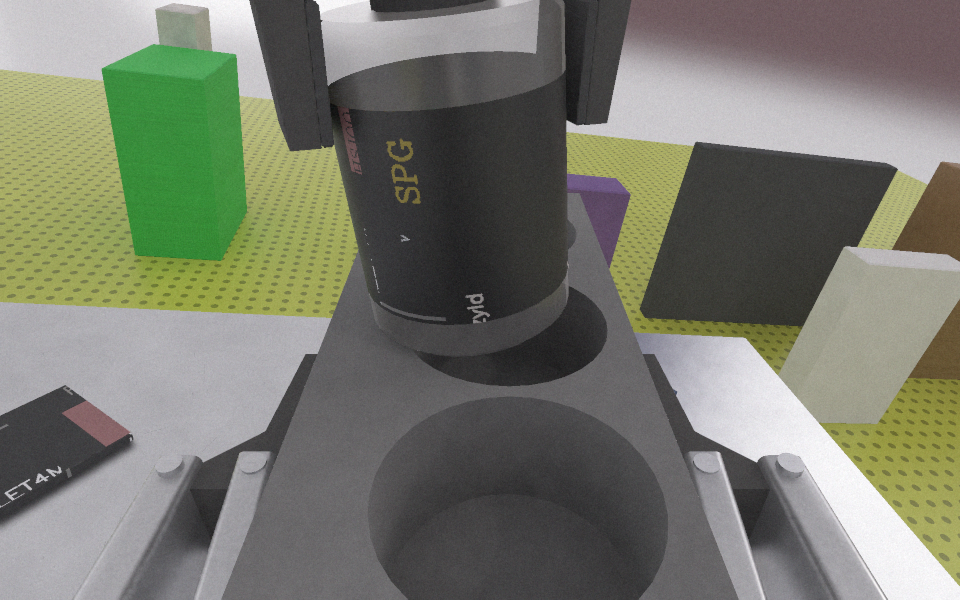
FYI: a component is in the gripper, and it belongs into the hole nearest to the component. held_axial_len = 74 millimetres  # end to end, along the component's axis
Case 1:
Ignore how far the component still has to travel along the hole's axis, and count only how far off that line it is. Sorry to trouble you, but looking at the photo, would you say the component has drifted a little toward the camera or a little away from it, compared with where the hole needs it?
away
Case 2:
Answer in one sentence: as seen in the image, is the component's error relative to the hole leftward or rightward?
Its error is leftward.
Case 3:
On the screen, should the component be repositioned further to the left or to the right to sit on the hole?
It should be repositioned further to the right.
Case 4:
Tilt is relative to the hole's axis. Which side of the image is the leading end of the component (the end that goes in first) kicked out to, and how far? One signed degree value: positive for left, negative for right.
-5°
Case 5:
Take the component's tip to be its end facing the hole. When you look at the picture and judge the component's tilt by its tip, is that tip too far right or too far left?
The tip is too far right.
